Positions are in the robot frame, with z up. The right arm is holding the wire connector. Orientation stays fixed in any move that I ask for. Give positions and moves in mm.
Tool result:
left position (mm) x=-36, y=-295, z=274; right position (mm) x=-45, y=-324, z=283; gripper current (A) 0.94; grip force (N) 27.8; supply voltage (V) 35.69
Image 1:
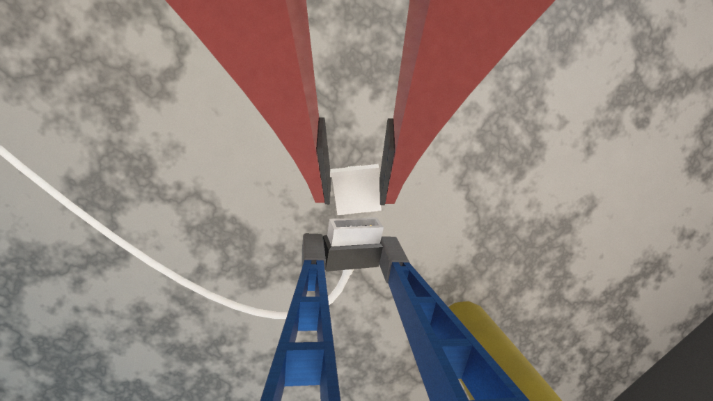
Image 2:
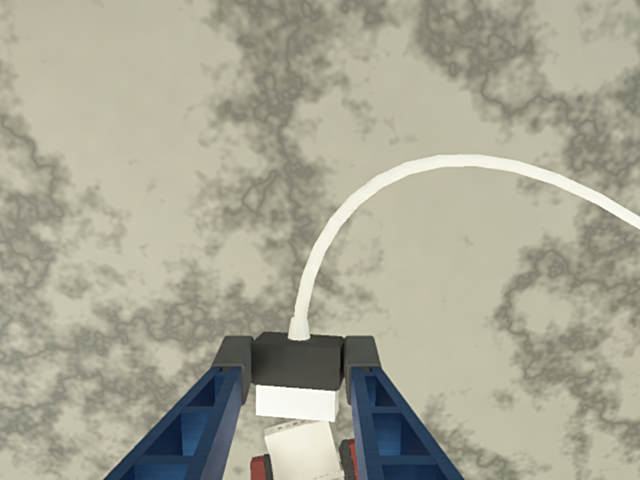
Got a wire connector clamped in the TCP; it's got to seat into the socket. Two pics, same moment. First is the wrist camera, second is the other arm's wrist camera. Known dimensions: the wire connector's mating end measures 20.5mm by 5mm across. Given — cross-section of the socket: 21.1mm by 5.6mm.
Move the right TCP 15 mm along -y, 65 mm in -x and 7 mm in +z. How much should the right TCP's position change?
x=-65, y=-15, z=7
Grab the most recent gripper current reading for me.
0.94 A
